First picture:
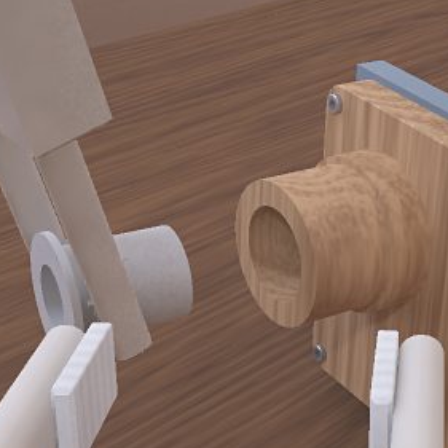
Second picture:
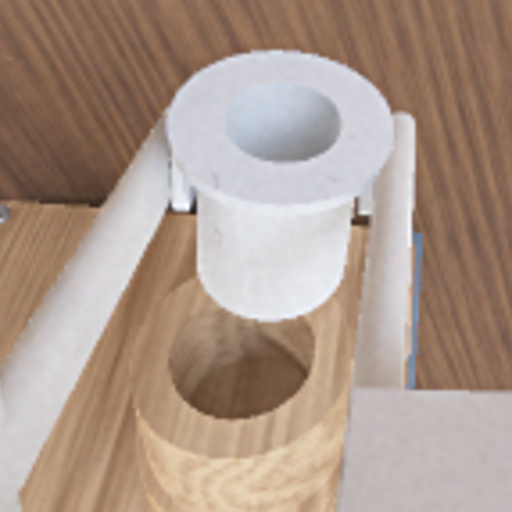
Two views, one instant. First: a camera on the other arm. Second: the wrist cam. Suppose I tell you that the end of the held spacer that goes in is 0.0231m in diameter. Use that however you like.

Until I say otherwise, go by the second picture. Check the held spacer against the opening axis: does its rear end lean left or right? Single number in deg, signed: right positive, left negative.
5
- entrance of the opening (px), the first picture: [274, 254]
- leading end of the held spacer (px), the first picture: [173, 271]
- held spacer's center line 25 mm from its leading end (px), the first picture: [72, 294]
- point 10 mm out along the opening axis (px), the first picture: [239, 263]
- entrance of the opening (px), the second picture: [243, 352]
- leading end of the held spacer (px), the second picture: [271, 258]
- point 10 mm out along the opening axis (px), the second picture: [239, 318]
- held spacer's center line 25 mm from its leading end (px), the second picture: [281, 145]
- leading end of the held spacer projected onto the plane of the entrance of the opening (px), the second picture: [277, 348]
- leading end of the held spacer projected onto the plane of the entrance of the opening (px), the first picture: [261, 249]
